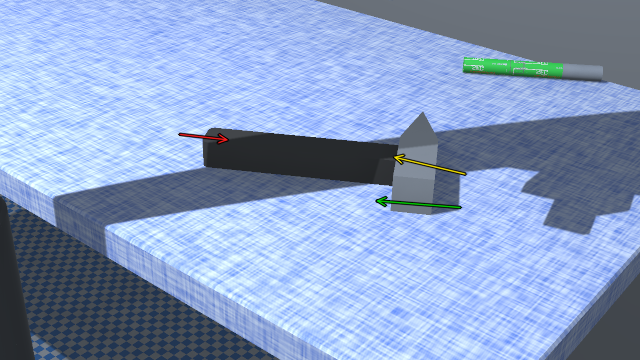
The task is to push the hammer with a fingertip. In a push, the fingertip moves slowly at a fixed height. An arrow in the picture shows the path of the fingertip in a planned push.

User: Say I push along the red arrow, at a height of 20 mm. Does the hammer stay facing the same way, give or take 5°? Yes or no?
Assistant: Yes
